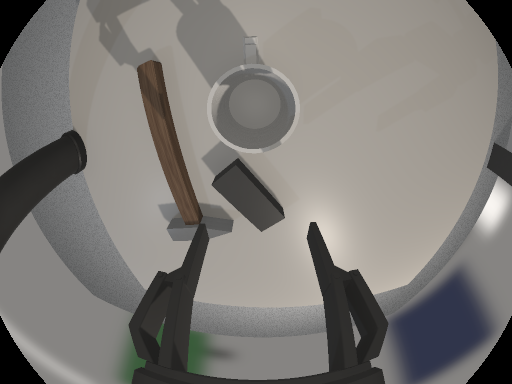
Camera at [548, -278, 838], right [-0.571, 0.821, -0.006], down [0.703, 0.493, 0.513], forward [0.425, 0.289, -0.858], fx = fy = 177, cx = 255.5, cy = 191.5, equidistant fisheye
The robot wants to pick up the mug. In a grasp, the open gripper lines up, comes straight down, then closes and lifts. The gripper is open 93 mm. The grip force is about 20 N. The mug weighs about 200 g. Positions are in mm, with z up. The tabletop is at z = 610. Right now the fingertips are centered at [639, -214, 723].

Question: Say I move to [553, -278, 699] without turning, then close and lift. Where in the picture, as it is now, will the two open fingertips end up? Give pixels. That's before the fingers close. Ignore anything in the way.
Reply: [194, 106] and [312, 103]

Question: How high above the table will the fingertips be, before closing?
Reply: 89 mm

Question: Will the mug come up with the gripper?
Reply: Yes

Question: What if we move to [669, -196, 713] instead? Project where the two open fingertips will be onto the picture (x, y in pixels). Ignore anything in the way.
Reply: [212, 248] and [297, 247]

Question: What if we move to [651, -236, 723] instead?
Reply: [182, 228] and [282, 229]
